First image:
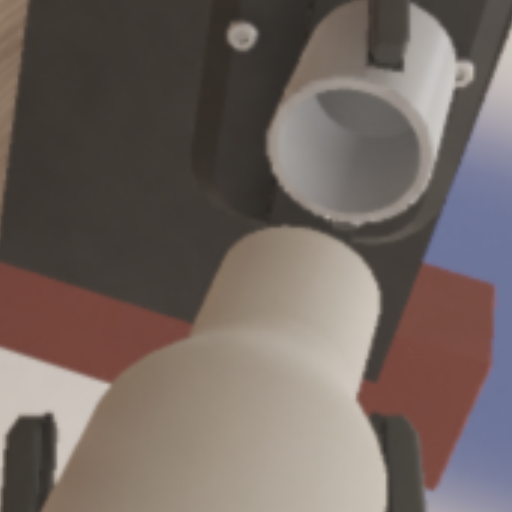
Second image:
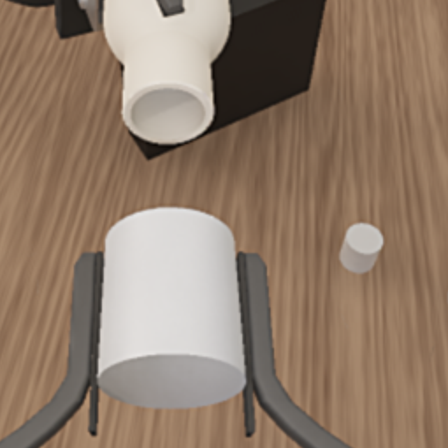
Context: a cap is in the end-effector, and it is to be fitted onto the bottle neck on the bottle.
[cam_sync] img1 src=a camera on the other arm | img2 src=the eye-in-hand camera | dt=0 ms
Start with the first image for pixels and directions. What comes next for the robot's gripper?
It's lined up and straight, so guide it straight on.
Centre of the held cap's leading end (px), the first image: (348, 153)
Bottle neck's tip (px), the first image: (298, 292)
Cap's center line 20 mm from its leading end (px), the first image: (376, 76)
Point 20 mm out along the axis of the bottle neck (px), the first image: (336, 188)
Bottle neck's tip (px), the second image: (167, 114)
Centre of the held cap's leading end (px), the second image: (169, 243)
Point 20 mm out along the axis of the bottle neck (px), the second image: (169, 203)
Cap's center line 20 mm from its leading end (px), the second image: (171, 366)
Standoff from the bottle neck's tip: 28 mm
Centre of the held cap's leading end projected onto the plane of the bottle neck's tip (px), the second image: (167, 114)
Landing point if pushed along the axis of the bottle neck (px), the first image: (298, 292)
